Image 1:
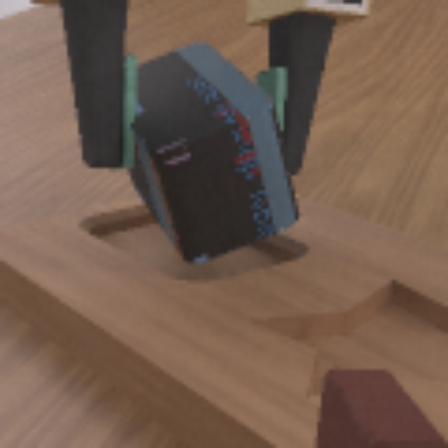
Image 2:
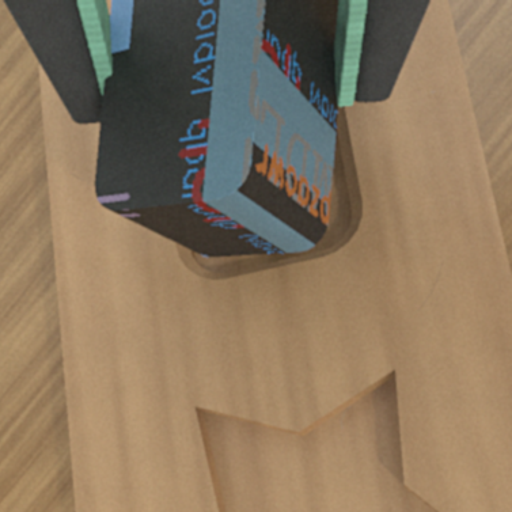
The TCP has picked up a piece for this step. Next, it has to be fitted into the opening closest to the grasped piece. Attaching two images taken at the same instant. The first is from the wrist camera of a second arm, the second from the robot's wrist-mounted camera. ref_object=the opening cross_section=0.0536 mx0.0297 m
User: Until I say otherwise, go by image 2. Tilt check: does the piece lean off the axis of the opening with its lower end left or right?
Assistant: Right
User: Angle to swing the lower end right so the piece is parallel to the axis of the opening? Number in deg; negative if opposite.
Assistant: -17
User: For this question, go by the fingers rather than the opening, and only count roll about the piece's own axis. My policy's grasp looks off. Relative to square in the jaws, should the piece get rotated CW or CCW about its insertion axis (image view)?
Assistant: CCW
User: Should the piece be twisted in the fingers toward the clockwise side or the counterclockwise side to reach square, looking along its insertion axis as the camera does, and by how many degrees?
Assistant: the counterclockwise side, 10 degrees
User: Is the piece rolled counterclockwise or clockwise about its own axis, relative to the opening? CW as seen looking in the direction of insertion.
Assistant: Clockwise
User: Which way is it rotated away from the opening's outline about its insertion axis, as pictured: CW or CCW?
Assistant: CW
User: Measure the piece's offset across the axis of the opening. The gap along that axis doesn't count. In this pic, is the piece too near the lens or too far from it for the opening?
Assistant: Too near
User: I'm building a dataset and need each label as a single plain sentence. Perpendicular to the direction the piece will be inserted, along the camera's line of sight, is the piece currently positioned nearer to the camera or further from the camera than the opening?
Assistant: It is positioned nearer to the camera.
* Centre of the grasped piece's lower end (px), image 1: (210, 199)
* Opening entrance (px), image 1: (187, 235)
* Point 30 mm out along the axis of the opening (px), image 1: (182, 100)
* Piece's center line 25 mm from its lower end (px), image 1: (181, 95)
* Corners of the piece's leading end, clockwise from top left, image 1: (129, 181), (229, 140), (306, 220), (189, 269)
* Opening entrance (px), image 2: (250, 121)
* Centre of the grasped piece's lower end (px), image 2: (266, 108)
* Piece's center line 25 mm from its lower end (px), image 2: (182, 26)
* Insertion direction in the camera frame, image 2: [0.25, 0.17, 0.95]
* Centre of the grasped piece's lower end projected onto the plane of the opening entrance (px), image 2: (275, 135)
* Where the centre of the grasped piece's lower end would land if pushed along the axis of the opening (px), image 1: (211, 236)
